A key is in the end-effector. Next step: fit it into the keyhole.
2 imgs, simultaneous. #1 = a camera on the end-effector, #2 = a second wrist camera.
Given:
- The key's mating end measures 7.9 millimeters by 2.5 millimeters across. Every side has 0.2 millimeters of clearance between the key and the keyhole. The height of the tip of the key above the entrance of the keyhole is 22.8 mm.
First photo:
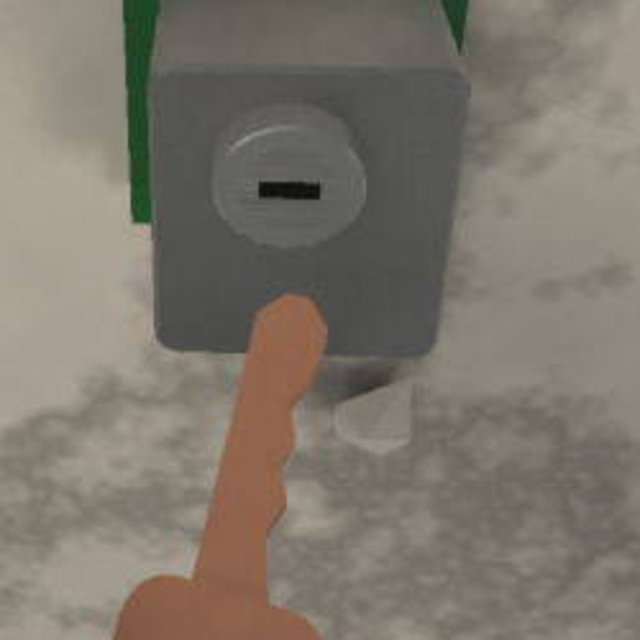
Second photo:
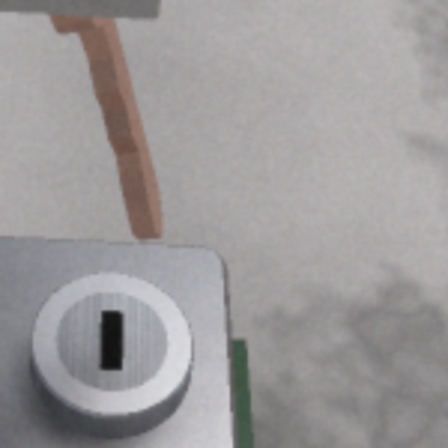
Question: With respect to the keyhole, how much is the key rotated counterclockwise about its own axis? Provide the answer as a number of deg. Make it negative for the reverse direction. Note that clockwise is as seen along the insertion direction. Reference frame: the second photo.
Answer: -1

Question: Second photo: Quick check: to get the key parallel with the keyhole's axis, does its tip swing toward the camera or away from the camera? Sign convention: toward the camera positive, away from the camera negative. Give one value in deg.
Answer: -13

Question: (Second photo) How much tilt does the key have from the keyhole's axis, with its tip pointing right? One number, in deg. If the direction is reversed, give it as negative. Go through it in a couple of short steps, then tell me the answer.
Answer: Tip at [151, 232]
20 mm back along its center line: [110, 81]
If it were straight, that would be at [163, 108]
The difference has a component of 55.8 px left
At about 10.18 px/mm, that's 55.8 / 10.18 = 5.5 mm
Its rear end leans asin(5.5 / 20) = 16° that way, so its tip points right
Answer: 16
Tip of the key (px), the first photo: [298, 301]
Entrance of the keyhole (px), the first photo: [289, 190]
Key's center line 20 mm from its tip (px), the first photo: [257, 488]
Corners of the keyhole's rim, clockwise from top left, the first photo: [258, 181], [321, 182], [320, 199], [258, 198]
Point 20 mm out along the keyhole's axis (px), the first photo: [296, 305]
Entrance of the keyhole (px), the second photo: [111, 340]
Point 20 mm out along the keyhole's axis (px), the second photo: [117, 245]
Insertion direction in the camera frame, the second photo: [0.02, 0.71, 0.71]
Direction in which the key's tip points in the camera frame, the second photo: [0.26, 0.83, 0.49]
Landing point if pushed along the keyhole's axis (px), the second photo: [140, 341]
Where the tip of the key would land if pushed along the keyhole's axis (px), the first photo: [290, 168]

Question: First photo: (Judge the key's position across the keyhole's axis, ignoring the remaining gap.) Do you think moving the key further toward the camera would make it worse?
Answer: Yes
